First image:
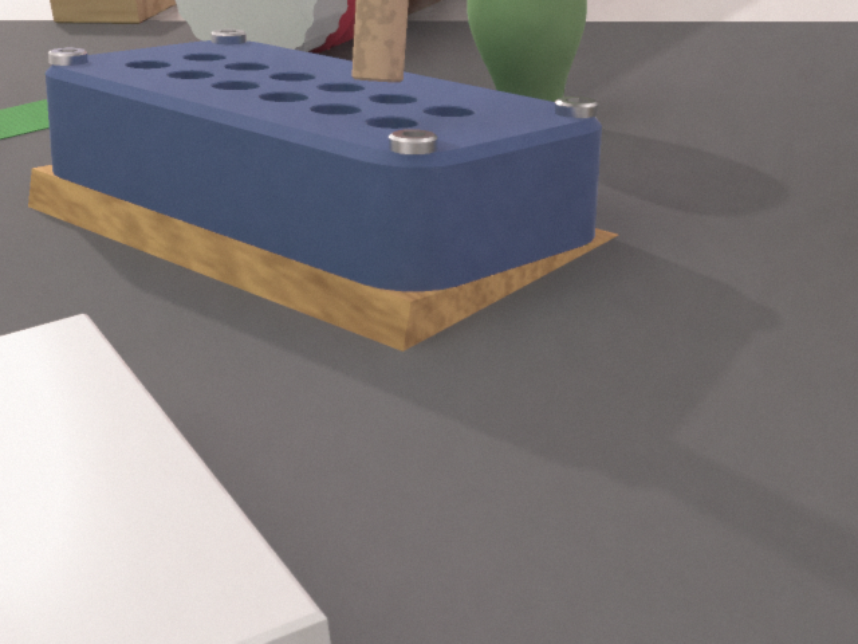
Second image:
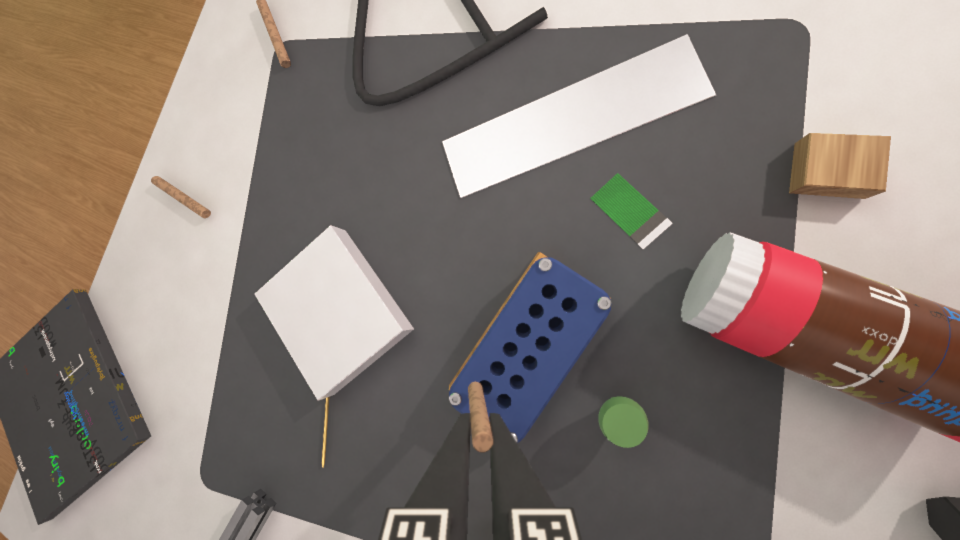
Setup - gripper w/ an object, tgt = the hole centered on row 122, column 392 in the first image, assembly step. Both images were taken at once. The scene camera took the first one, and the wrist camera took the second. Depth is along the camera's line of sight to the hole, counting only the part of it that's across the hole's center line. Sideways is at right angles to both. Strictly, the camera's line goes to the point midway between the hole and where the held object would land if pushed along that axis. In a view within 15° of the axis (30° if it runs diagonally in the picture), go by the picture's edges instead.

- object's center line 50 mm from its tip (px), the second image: (481, 431)
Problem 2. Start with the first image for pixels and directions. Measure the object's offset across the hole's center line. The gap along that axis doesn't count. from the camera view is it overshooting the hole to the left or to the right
to the left
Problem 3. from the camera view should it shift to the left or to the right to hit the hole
to the right
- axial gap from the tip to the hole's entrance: 7 mm
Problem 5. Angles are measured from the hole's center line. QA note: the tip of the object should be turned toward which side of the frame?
Right
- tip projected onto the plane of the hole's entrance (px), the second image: (476, 384)
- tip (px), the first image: (377, 81)
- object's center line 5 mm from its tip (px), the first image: (379, 45)
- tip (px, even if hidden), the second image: (475, 388)
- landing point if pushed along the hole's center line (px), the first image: (376, 127)
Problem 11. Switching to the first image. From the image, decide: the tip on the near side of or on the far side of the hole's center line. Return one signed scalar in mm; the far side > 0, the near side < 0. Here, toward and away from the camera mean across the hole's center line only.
-4
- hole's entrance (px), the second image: (484, 387)
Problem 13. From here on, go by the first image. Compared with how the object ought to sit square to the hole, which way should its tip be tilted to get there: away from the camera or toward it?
Away from the camera
